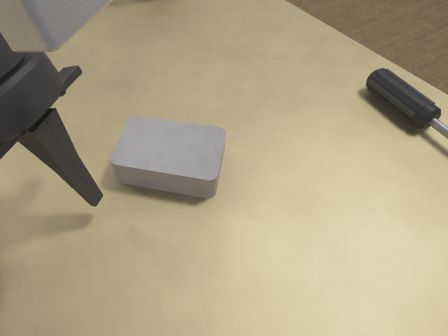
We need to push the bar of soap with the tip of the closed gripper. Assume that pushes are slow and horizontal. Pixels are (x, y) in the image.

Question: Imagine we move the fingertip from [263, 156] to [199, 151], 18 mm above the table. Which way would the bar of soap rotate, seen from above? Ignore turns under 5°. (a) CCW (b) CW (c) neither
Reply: c
